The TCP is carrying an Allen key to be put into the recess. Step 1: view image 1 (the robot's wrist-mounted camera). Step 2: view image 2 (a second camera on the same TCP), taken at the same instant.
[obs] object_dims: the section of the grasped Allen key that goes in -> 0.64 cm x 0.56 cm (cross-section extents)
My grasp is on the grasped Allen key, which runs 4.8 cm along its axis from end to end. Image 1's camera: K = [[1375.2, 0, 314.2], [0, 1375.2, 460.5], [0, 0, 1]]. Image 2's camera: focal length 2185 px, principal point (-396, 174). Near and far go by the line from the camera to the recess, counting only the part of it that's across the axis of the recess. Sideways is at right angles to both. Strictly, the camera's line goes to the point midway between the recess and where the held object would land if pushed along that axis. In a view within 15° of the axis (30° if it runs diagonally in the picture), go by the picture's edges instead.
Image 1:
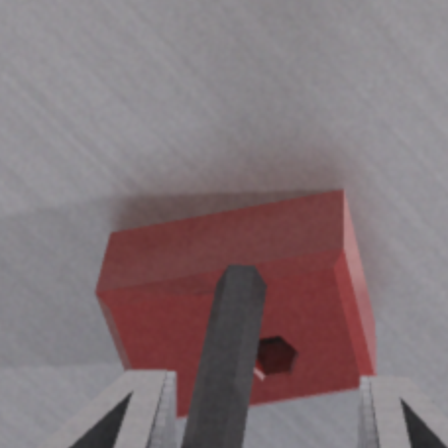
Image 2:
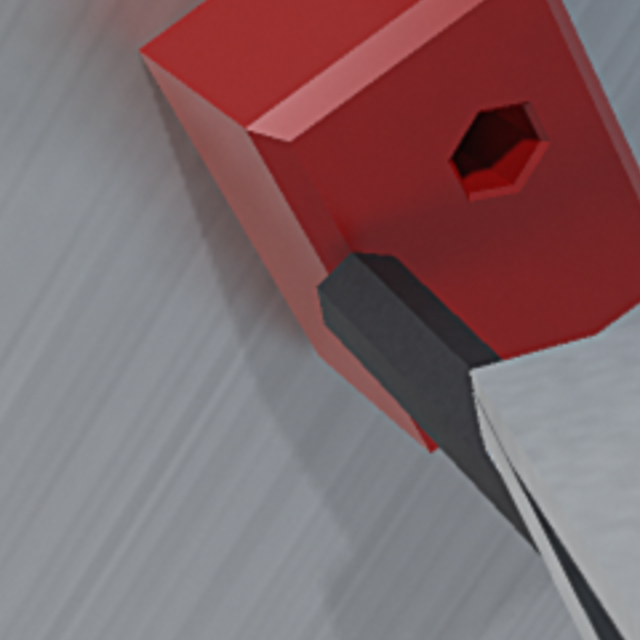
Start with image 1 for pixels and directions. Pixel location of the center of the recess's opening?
(271, 357)

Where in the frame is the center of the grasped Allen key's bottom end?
(242, 283)

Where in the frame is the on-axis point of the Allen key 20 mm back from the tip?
(226, 365)

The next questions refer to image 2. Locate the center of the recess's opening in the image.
(499, 151)

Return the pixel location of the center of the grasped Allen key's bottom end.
(356, 287)

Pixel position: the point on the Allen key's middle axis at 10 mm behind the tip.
(433, 365)

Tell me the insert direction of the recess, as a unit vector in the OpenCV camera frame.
[-0.25, -0.39, 0.89]

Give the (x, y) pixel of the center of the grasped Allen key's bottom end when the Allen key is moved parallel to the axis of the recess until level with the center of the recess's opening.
(339, 274)

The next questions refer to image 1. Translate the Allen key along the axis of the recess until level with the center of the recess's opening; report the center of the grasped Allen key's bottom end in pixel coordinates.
(243, 274)

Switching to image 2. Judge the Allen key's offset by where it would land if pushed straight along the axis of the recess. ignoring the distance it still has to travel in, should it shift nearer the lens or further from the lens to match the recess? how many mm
further from the lens, 4.2 mm

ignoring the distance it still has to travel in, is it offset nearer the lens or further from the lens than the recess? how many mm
nearer the lens, 4.2 mm

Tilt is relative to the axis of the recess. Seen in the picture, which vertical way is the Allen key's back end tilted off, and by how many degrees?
Down, 4.6°

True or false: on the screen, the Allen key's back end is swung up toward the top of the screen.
False

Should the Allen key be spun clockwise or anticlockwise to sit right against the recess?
anticlockwise

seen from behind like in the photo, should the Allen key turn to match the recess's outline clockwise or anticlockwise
anticlockwise

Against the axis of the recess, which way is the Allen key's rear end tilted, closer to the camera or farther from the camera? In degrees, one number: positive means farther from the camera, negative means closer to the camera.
-1.1

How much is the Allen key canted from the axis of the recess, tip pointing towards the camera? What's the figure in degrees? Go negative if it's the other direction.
-1.1

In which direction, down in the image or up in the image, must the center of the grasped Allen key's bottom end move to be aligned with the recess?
Up
